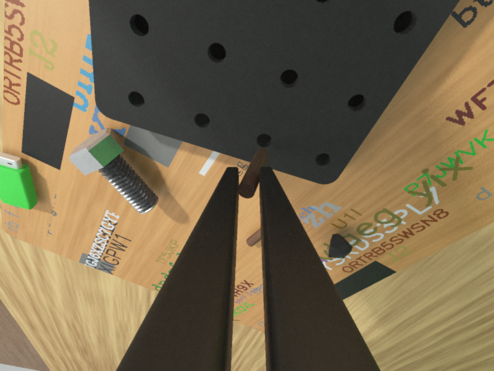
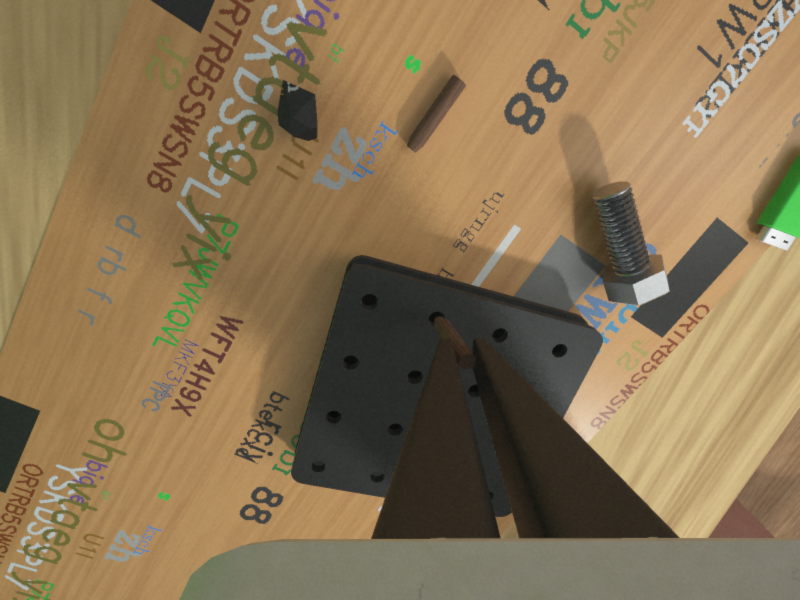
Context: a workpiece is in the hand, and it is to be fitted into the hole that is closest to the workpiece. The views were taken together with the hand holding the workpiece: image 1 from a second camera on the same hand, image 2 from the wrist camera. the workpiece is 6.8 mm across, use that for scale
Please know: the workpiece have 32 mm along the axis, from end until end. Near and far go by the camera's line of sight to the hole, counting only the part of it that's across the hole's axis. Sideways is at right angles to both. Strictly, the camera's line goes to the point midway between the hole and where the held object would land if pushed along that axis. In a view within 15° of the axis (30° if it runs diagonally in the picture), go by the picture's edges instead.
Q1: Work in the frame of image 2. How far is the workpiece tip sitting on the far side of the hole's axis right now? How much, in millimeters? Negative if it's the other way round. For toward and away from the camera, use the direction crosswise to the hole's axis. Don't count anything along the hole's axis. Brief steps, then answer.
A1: Image 2: tip at (438, 321), hole at (436, 319)
Image 1: tip at (263, 152), hole at (264, 140)
Let g be the gap along the axis, d the offset away from image 2's camera, and s the offset to the right in image 2
s ≈ 0.6 mm
In image 2 it looks 1.1 mm out along the axis: 0.45 g + 0.89 d = 1.1
In image 1 it looks 5.3 mm out along the axis: 0.5 g - 0.79 d + 0.35 s = 5.3
Solving: g = 6.7 mm, d = -2.2 mm
So: -2.2
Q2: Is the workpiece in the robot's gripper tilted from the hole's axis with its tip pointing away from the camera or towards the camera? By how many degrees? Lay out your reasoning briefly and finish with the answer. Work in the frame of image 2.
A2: If it were straight, the workpiece would be seen about 27° from end-on
It's seen about 35° from end-on
Its back end leans 35 - 27 = 8° away from the camera, so its tip points towards the camera
So: Towards, 8°
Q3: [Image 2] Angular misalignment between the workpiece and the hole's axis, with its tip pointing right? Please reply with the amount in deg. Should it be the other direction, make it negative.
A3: -8
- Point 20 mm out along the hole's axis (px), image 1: (262, 164)
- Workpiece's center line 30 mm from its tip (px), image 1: (247, 188)
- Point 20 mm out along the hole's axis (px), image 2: (444, 339)
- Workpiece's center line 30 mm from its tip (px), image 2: (465, 358)
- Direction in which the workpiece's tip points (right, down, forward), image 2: [-0.25, -0.43, 0.87]
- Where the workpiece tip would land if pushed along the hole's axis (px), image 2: (436, 314)
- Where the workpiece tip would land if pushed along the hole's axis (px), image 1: (264, 144)
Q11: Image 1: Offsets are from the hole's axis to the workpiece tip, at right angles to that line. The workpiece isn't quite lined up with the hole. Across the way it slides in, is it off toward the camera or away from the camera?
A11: away
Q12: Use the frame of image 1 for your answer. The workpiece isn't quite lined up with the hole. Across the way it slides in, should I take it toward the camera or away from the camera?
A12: toward
